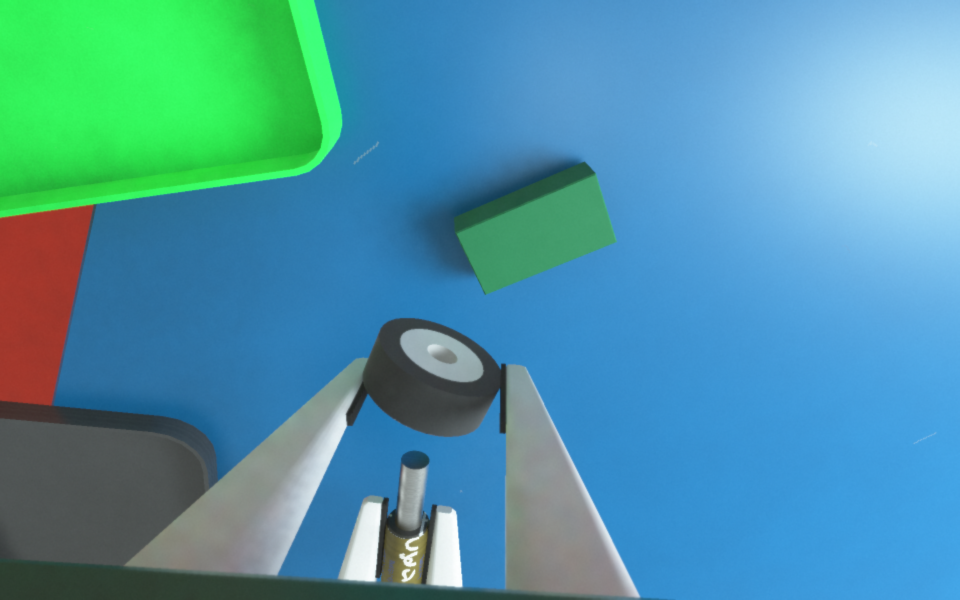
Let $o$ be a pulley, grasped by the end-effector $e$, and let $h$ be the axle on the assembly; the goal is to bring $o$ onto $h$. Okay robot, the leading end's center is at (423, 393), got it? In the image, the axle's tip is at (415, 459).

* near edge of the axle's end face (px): (414, 469)
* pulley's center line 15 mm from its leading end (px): (440, 357)
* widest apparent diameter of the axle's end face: 29 px
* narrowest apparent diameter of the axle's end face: 19 px
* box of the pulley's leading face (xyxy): [362, 355, 482, 438]
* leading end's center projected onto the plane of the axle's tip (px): (417, 449)
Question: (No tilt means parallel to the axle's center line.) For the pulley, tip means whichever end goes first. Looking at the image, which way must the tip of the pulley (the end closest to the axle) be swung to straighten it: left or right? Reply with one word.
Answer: right
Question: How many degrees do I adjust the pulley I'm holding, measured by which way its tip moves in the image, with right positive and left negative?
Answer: 16°
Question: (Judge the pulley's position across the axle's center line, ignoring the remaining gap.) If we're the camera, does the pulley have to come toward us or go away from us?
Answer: toward us
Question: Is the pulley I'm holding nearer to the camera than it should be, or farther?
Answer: It's farther than it should be.
